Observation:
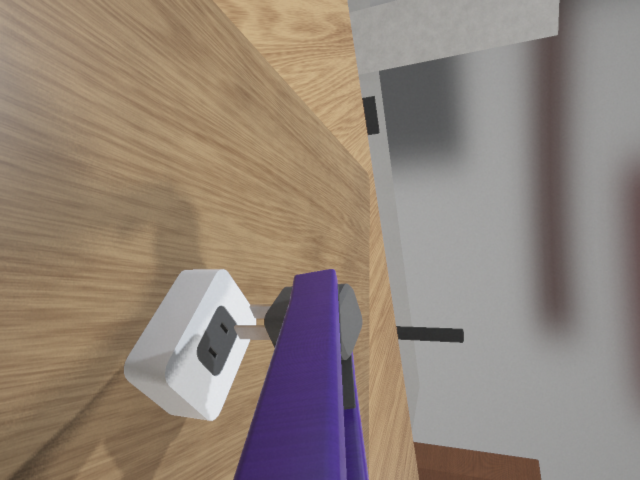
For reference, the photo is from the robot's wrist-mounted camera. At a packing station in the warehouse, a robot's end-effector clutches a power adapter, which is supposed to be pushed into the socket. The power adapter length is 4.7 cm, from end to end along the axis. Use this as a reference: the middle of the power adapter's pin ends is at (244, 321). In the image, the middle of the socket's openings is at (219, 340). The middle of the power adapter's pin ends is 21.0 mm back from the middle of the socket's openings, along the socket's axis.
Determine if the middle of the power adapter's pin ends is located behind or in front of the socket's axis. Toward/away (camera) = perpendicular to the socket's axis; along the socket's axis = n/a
In front

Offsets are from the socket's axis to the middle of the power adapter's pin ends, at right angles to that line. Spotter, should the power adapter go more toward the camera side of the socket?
No

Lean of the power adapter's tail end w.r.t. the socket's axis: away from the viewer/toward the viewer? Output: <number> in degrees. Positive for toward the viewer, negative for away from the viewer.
4

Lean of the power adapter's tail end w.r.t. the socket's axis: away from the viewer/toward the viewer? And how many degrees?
Toward, 4 deg

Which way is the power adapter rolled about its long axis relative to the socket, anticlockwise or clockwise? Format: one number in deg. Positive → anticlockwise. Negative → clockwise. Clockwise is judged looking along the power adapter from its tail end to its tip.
-15

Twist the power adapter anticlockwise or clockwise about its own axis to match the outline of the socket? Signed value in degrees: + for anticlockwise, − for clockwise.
15

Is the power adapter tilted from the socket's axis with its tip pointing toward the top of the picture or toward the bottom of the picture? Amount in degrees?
Down, 2 deg

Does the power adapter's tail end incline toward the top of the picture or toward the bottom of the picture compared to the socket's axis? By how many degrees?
Up, 2 deg

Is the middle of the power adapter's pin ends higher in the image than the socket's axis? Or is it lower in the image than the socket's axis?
Higher

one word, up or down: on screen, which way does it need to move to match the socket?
down
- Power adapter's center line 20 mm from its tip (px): (286, 321)
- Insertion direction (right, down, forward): [-0.93, 0.03, 0.37]
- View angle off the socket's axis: 54 deg
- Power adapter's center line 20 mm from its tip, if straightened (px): (288, 323)
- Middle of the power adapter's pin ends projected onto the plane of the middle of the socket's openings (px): (202, 319)
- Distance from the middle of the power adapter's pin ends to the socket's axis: 16 mm
